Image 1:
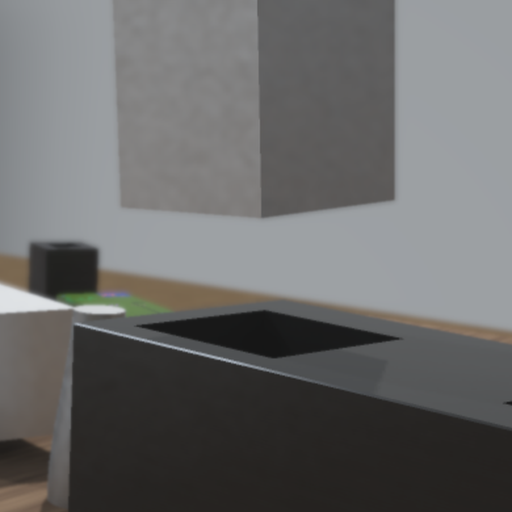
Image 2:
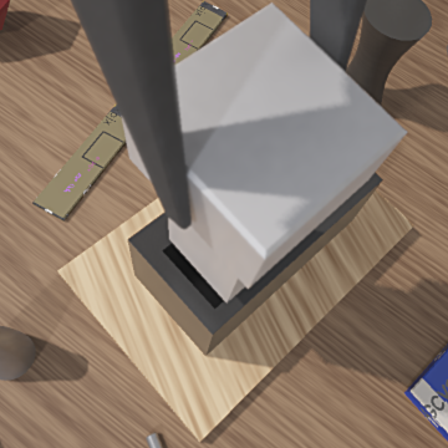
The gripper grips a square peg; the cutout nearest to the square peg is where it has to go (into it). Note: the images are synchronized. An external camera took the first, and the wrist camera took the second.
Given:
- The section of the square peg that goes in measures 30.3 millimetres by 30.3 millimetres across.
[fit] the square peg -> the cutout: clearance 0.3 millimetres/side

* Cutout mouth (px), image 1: (268, 332)
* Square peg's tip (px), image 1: (257, 204)
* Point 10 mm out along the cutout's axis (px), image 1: (272, 270)
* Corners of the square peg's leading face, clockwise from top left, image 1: (120, 207), (254, 192), (395, 200), (261, 218)
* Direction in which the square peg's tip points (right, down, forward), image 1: [0.03, 0.98, 0.22]
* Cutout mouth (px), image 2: (218, 254)
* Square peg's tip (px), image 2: (229, 243)
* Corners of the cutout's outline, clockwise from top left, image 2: (161, 250), (221, 204), (272, 258), (214, 309)
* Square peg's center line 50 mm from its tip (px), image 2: (246, 190)
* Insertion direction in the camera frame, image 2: [-0.17, 0.44, 0.88]
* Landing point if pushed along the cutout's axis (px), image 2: (224, 262)
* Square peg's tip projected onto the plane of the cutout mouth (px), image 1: (250, 334)
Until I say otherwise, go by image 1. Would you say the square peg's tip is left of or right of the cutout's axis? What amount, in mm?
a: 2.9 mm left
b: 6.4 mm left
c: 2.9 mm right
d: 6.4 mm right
a
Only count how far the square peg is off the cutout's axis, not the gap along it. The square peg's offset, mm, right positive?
-2.9 mm
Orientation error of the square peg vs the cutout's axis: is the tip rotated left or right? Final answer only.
Right
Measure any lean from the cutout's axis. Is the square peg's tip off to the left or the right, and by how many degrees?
The right, 4°
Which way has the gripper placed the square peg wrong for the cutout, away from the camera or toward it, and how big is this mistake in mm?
Toward the camera, 2.9 mm.
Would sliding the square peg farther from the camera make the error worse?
No
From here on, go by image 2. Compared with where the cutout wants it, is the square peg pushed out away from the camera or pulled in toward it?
Pulled in
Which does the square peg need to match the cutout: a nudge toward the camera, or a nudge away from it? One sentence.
It needs a nudge away from the camera.
